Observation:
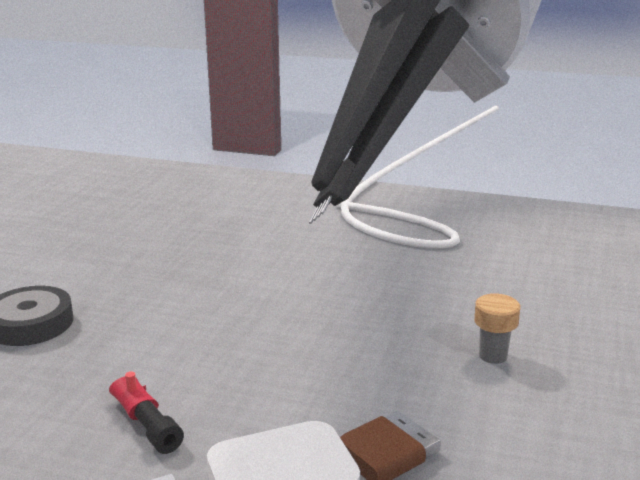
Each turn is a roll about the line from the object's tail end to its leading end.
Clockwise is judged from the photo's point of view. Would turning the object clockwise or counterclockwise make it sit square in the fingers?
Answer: clockwise
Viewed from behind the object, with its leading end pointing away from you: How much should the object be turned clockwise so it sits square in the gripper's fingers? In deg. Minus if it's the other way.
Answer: -8
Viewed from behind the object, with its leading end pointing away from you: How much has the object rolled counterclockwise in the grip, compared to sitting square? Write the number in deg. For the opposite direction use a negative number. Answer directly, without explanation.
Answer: -8
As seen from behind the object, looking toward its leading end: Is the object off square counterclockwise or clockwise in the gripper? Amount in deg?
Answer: clockwise, 8°
